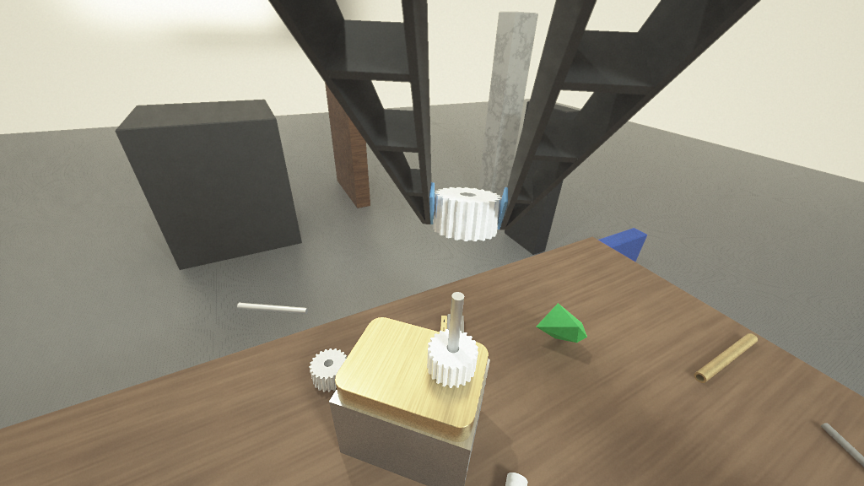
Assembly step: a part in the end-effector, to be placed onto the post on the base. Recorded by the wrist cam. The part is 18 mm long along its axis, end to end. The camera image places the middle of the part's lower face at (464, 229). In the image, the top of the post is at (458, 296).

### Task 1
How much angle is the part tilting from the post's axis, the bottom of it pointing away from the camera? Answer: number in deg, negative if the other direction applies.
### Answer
-12
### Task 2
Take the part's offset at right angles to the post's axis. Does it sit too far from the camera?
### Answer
Yes.
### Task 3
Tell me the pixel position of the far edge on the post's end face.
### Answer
(458, 292)
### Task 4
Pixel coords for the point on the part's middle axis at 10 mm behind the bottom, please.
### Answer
(466, 210)
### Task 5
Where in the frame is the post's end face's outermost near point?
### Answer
(457, 300)
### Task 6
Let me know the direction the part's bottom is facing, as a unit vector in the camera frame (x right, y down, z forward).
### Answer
[-0.06, 0.93, 0.36]
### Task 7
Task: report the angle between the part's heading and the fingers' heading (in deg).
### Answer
42
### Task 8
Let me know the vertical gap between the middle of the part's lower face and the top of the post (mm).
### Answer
42
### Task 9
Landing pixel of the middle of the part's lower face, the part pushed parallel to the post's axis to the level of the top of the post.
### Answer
(458, 293)
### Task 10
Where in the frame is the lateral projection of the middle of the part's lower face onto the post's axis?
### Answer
(464, 231)
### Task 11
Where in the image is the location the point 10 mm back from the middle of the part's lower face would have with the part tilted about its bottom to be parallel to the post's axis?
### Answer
(466, 212)
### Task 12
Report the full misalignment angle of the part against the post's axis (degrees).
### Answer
12
